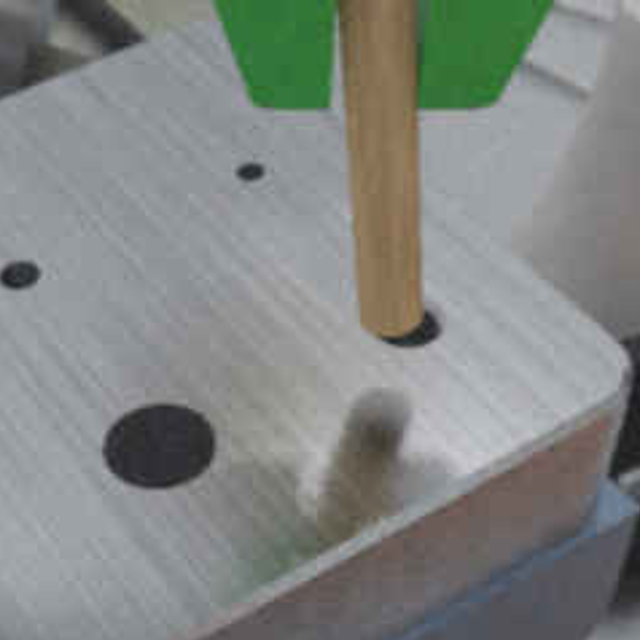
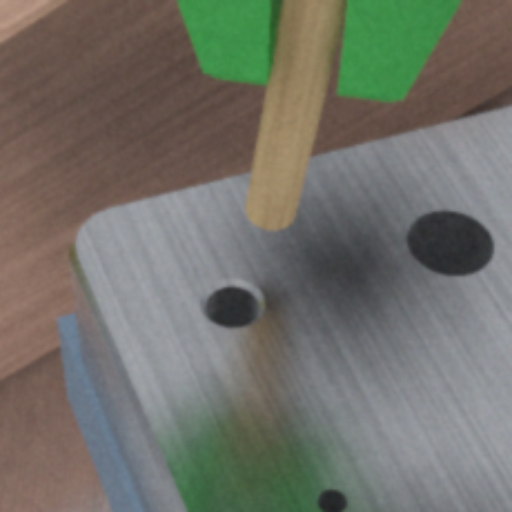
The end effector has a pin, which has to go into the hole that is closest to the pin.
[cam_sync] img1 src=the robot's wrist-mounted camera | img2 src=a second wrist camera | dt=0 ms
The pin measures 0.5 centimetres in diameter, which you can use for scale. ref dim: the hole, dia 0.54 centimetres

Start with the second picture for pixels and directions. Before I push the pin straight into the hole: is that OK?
Not yet. Tilt the pin's rear end 4° left and 5° away from the camera, pivoting on its leading end. Shift the pin 2.8 mm left and 6.3 mm towards the camera. Then guide it straight in.
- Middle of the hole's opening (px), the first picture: (407, 321)
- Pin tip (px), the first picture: (390, 319)
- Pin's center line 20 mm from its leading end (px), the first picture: (380, 76)
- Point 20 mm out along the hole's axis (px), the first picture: (423, 112)
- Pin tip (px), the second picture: (269, 212)
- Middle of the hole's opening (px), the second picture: (232, 303)
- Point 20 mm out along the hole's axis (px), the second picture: (244, 145)
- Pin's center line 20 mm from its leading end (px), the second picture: (305, 47)
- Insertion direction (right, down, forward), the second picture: [-0.03, 0.48, 0.88]
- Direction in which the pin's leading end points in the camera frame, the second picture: [-0.09, 0.40, 0.91]
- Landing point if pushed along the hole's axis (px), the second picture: (265, 258)
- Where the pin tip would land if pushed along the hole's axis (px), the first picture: (387, 378)
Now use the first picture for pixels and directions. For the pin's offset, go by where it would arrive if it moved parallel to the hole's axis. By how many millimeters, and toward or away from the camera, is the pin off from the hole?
6.8 mm toward the camera.
